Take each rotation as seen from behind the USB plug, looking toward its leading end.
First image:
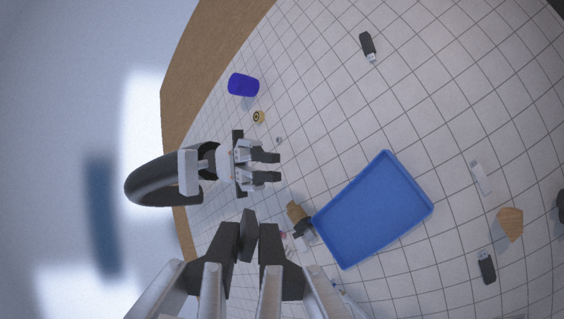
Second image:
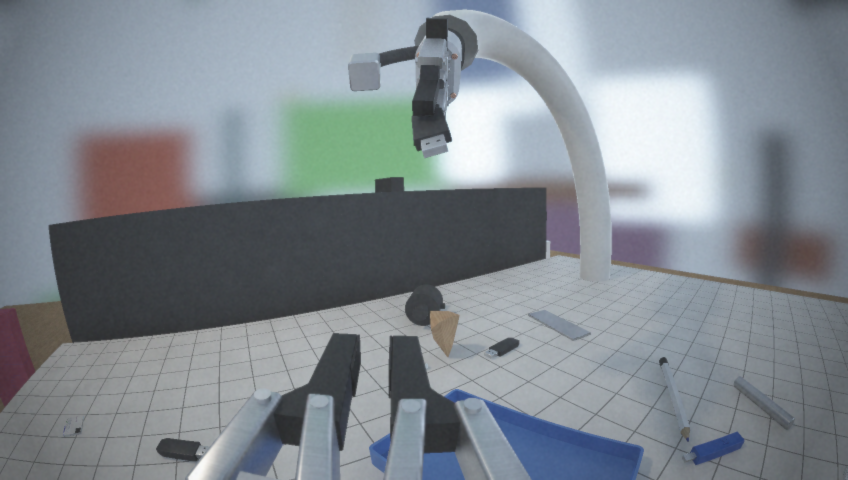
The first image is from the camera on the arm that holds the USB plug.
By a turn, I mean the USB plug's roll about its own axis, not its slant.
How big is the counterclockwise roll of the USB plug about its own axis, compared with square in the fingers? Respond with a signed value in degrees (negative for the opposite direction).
-15.3
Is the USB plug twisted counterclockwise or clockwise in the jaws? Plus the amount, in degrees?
clockwise, 15.3 deg
